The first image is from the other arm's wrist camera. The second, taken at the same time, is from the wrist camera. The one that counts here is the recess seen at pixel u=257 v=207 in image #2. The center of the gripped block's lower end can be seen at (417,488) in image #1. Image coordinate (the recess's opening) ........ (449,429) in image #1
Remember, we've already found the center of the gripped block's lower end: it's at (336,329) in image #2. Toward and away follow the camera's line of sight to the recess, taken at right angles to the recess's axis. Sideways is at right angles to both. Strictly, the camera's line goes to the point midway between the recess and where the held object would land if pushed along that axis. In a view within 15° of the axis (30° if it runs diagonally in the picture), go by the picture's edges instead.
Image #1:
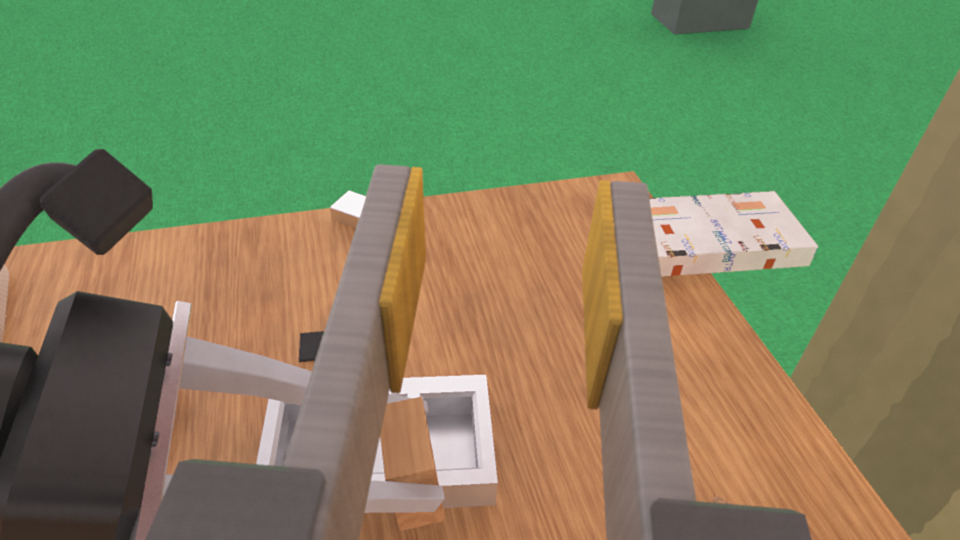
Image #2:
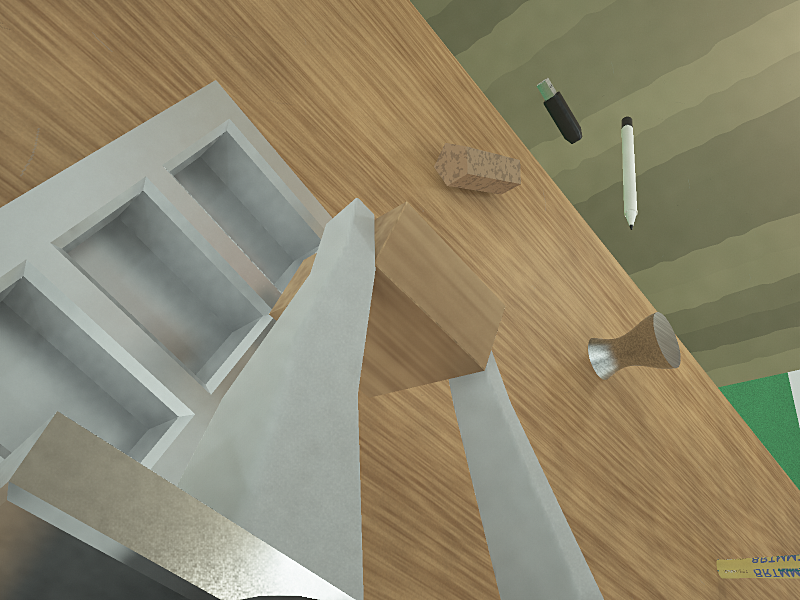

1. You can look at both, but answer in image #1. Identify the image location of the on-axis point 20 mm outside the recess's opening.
(449,404)

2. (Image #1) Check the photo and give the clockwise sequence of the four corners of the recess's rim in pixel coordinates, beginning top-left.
(423,396), (472,394), (478,465), (424,467)

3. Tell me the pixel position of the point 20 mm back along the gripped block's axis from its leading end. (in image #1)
(411,464)

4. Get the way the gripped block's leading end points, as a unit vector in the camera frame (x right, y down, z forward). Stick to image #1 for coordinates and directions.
[0.06, 0.74, 0.67]

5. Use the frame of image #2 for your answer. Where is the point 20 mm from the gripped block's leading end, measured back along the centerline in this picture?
(383,311)

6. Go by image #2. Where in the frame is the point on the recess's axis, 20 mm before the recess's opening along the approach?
(300,174)

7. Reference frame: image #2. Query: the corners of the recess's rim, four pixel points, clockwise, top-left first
(173,168), (230,127), (327,240), (286,290)

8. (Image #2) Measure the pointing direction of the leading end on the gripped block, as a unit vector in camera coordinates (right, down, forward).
[-0.66, 0.26, 0.70]

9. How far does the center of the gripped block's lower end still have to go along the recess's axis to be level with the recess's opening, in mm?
8.2 mm

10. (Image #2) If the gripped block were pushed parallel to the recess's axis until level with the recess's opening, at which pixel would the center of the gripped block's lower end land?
(317,338)

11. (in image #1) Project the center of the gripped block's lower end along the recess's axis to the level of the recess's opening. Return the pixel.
(417,498)

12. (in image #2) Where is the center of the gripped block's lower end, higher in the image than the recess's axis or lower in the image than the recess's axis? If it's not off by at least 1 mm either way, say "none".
Lower

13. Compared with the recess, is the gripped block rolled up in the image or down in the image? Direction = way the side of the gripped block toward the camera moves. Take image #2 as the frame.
Down

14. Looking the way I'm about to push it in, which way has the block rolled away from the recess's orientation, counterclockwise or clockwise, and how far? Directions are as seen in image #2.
Counterclockwise, 7°.

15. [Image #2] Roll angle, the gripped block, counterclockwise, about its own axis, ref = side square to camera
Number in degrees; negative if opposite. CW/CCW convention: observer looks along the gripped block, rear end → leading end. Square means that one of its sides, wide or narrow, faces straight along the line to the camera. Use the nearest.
34

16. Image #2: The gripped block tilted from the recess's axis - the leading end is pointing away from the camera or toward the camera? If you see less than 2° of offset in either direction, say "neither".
Away

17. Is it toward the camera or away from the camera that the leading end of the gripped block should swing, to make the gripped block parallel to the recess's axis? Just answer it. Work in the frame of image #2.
Toward

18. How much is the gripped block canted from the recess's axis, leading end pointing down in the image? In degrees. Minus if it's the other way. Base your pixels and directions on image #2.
-1

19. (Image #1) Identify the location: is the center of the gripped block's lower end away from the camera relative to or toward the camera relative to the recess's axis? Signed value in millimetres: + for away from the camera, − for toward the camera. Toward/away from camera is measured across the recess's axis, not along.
-36.6

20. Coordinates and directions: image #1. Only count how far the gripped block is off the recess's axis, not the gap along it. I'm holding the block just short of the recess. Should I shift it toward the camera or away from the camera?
I should shift it away from the camera.
